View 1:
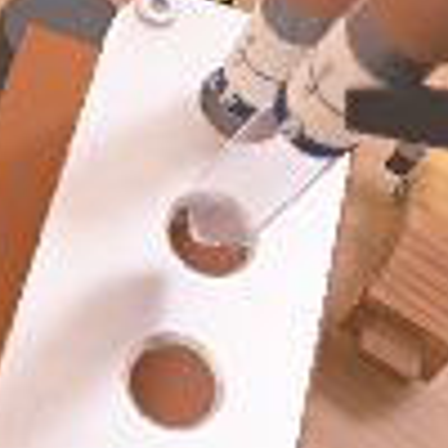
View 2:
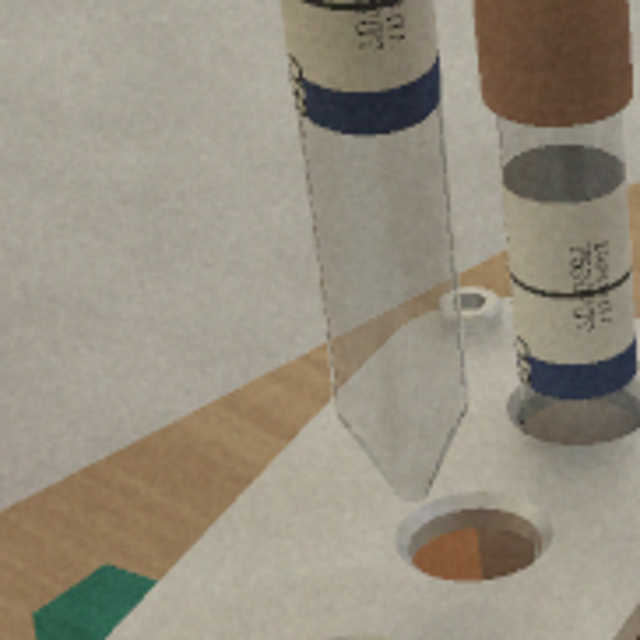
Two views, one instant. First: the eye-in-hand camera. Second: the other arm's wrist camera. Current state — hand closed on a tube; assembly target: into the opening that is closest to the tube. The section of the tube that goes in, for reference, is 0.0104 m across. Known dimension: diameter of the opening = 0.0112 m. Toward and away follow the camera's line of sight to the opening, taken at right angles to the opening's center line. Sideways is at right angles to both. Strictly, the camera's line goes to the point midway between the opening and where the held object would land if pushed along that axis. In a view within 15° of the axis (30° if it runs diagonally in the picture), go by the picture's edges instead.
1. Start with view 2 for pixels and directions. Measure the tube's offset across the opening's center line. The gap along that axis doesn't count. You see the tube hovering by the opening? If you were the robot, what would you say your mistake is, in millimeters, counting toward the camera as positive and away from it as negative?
+2.9 mm

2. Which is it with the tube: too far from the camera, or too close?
Too close to the camera, 2.9 mm.

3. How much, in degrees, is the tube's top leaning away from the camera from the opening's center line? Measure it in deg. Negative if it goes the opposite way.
-7.7

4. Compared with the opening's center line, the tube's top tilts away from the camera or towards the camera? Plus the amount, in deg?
7.7° towards
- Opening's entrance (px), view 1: (211,233)
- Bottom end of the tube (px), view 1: (201,233)
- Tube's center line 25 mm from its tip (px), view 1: (275,158)
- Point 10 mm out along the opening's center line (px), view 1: (235,196)
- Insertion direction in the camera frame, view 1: [-0.37, 0.57, 0.73]
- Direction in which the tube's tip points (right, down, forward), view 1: [-0.42, 0.46, 0.79]
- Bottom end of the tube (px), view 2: (412,491)
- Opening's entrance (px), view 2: (474,535)
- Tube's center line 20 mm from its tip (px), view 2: (389,291)
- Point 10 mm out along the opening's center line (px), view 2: (463,433)
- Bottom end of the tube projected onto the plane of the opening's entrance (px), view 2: (420,560)
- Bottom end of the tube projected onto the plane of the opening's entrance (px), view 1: (185,258)
